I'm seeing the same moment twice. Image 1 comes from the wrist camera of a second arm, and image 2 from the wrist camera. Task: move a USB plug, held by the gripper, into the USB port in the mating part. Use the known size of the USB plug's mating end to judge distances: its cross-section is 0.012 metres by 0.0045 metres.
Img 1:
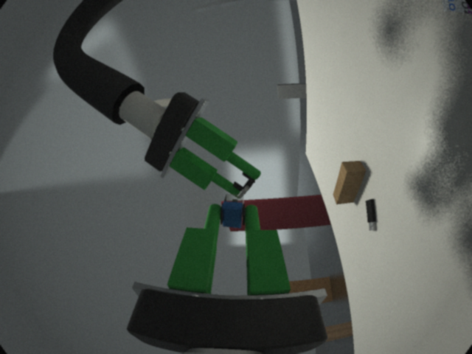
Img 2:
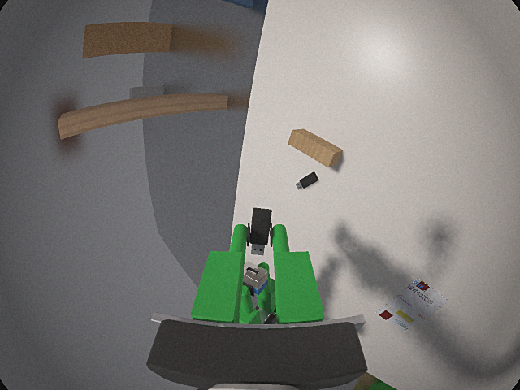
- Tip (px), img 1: (242, 193)
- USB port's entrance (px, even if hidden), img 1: (234, 204)
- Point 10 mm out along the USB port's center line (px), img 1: (236, 199)
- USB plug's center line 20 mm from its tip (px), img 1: (247, 186)
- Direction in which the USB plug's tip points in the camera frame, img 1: [-0.34, 0.38, -0.86]
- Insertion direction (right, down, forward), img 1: [-0.12, 0.42, -0.90]
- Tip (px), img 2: (257, 253)
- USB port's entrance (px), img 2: (252, 270)
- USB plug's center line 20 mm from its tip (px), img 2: (259, 234)
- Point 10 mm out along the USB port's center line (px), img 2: (252, 263)
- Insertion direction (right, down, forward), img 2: [0.01, 0.90, 0.43]
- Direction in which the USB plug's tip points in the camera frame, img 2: [-0.11, 0.97, 0.24]
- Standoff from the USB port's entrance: 20.0 mm
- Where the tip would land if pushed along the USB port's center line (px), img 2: (257, 268)
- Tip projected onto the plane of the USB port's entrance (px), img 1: (240, 203)
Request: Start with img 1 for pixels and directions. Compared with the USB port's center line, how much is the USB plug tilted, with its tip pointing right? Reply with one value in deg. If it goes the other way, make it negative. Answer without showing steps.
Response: -13.1
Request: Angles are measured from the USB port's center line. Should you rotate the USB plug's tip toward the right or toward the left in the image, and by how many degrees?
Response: Toward the right, 13.1°
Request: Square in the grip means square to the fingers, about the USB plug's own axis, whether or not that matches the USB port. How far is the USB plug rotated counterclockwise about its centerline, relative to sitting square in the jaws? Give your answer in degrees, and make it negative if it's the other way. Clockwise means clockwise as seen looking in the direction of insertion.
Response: 0.7
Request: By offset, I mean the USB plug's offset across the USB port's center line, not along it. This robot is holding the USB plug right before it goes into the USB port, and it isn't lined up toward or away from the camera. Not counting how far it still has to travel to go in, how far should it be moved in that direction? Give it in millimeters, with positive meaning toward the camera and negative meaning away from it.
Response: -2.8 mm
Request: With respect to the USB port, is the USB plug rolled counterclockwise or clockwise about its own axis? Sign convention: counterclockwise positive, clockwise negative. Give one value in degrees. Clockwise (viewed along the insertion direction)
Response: 33.2
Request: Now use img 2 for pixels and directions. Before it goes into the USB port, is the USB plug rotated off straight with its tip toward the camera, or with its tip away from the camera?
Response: It's rotated with its tip toward the camera.
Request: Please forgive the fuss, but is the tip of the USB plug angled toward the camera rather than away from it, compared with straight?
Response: Yes
